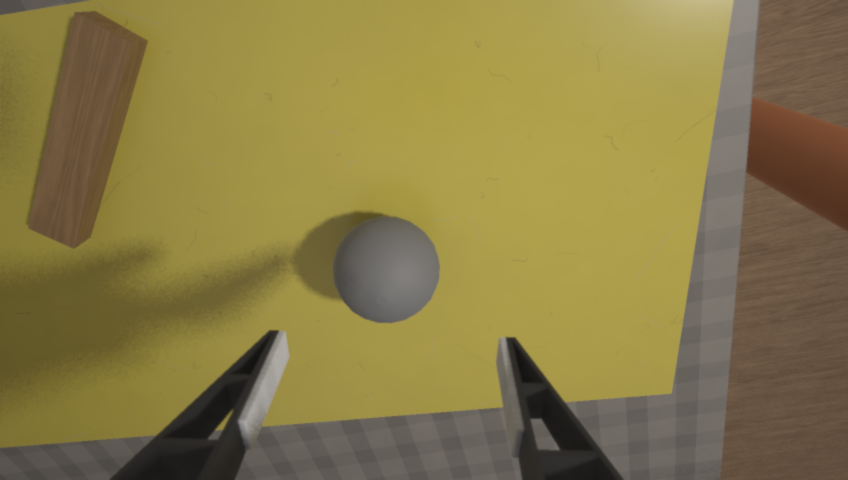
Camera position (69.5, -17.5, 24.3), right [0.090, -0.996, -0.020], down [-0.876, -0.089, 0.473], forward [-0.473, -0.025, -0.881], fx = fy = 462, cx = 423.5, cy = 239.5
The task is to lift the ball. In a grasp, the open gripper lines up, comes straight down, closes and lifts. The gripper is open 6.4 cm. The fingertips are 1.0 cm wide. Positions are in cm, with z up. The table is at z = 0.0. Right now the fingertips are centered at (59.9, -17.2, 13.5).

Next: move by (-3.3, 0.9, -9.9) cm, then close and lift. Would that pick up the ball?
Yes

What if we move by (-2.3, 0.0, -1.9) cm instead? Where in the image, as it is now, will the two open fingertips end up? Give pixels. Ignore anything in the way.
(305, 356) and (480, 361)

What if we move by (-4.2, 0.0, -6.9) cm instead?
(332, 314) and (465, 318)
